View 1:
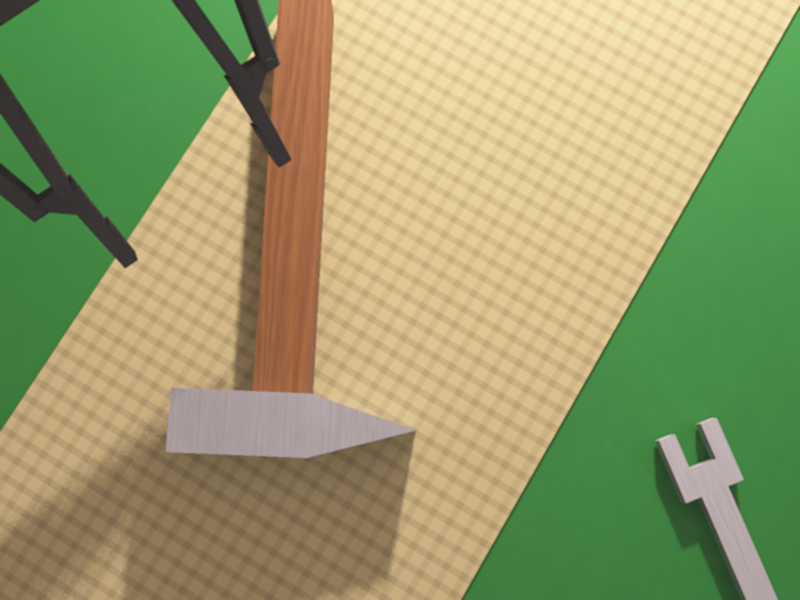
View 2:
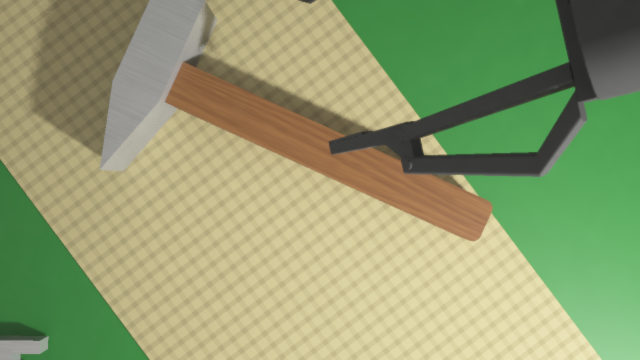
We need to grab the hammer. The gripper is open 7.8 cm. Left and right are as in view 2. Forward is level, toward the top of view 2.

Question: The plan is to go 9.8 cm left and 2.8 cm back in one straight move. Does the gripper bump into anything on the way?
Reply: No
